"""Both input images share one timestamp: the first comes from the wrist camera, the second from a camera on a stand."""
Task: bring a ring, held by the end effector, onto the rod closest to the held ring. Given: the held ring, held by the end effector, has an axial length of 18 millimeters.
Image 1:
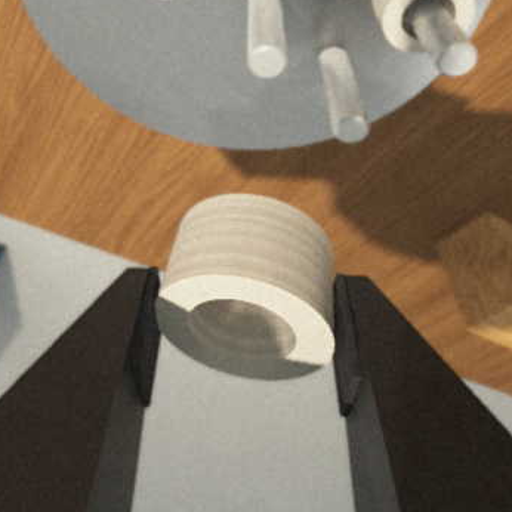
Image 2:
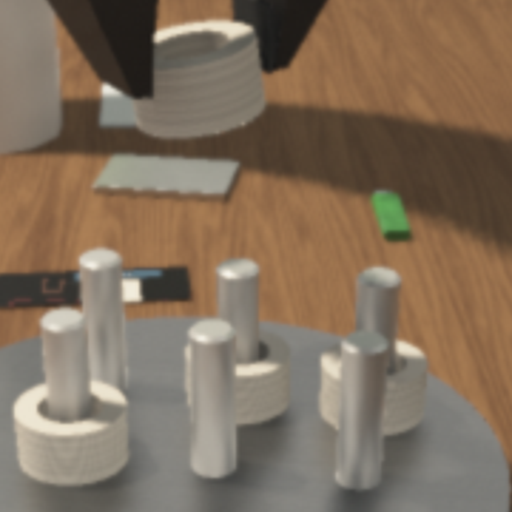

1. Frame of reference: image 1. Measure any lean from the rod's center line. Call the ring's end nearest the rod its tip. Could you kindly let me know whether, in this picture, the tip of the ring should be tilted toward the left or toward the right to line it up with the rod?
The tip should be tilted toward the left.

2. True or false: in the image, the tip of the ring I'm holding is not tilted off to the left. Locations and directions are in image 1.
True

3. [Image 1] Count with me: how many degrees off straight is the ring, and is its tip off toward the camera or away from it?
3 degrees, away from the camera.

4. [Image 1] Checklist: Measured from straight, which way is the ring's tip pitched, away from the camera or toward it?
The tip is pitched 3° away from the camera.

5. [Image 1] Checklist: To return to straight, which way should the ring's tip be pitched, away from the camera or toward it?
The tip should be pitched 3° toward the camera.

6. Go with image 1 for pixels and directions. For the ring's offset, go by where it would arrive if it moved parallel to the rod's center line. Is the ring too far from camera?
Yes

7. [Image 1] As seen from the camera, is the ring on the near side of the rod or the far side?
far

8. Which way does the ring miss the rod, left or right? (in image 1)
left

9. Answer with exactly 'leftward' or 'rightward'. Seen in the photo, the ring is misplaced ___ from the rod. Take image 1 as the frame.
leftward

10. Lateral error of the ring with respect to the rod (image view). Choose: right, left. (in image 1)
Left
